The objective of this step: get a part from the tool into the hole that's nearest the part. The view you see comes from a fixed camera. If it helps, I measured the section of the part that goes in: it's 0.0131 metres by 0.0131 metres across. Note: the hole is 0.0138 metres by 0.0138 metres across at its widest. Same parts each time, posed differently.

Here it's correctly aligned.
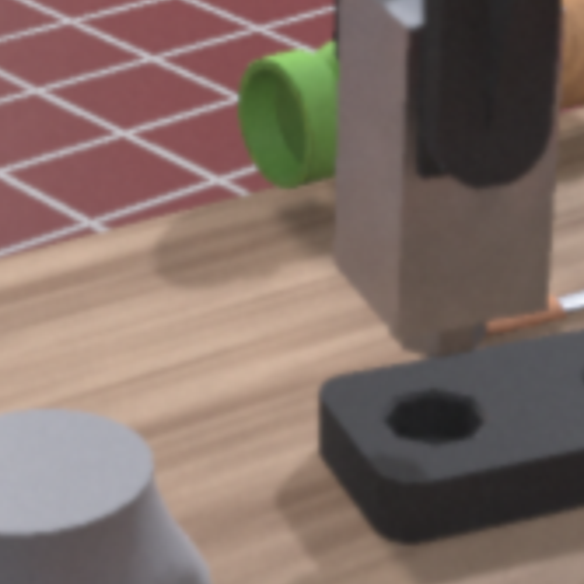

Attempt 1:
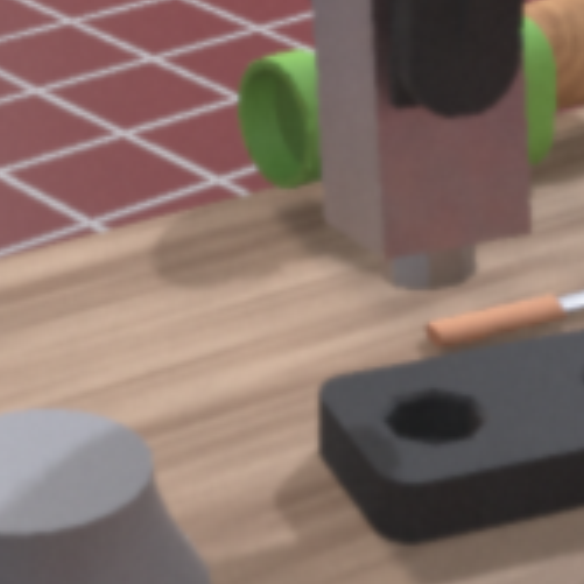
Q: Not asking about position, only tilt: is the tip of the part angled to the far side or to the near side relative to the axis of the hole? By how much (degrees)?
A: 9° to the near side

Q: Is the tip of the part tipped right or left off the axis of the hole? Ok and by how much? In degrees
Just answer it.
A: 5° right

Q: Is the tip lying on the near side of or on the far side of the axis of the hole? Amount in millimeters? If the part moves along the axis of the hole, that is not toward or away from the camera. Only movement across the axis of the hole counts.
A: 10.7 mm to the far side

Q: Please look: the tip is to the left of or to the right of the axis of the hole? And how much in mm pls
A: 1.6 mm left

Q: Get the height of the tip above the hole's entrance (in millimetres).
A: 17.3

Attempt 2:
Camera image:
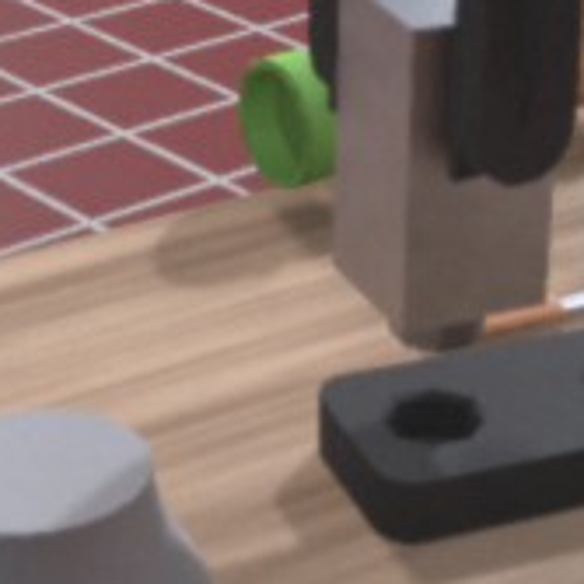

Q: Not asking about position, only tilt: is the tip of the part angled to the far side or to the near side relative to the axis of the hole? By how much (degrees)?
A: 0°

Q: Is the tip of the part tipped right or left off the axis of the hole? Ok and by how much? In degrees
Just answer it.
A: 0°

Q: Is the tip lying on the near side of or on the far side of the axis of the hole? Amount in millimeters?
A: 6.2 mm to the far side

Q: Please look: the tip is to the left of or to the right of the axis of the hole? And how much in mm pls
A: 0.2 mm left

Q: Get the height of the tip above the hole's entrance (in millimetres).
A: 10.7

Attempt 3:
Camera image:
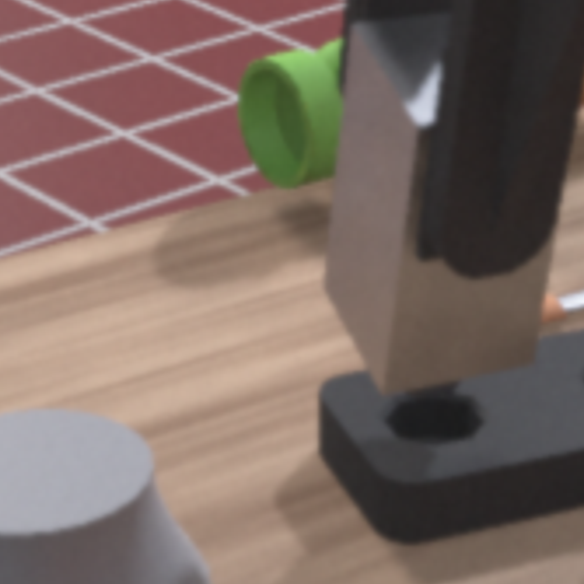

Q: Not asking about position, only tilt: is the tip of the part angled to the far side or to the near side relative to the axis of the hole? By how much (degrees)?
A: 12° to the far side

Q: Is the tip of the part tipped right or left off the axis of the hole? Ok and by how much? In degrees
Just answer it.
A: 5° left

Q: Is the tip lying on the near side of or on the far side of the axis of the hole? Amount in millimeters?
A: 0.1 mm to the near side

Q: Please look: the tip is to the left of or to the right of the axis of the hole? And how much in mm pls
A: 2.2 mm left

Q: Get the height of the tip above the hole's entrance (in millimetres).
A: 8.2

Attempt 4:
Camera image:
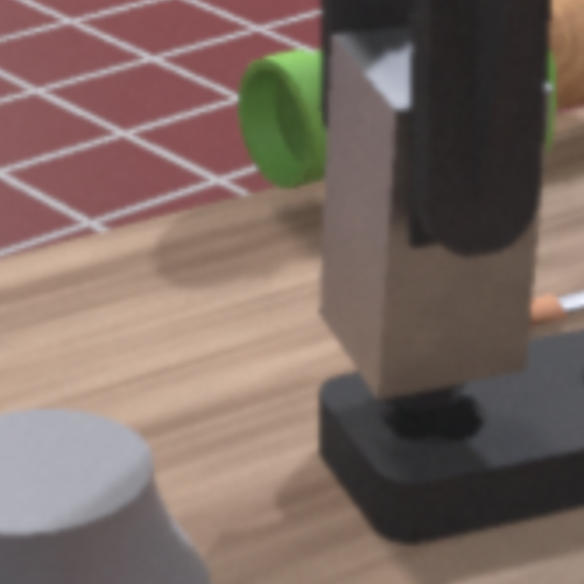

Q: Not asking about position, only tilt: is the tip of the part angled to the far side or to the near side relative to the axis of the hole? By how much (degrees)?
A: 4° to the far side

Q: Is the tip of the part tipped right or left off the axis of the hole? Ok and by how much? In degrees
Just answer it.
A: 2° left

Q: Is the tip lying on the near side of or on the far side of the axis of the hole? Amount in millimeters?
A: 5.1 mm to the far side

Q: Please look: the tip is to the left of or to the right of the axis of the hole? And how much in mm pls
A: 2.6 mm left

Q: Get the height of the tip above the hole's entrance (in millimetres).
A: 2.1

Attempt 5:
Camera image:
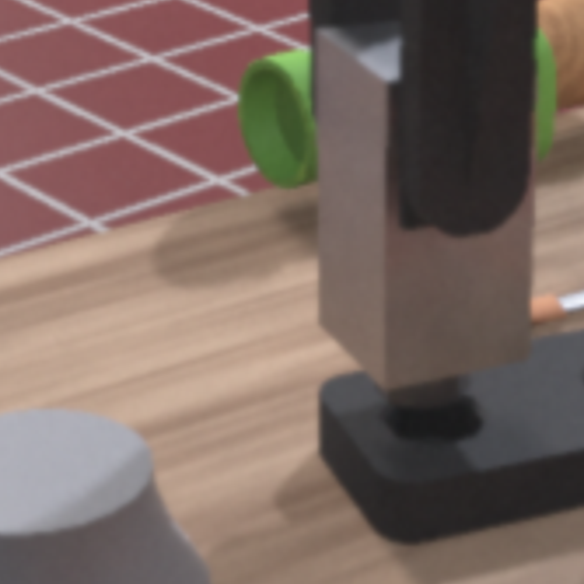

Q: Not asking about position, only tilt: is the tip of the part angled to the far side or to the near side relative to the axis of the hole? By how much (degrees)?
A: 3° to the near side

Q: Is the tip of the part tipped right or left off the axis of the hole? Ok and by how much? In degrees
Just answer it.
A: 1° right

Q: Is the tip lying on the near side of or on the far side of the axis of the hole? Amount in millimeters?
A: 2.6 mm to the far side

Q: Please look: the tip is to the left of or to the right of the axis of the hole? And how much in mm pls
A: 2.0 mm left

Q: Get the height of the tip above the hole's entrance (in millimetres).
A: 3.0
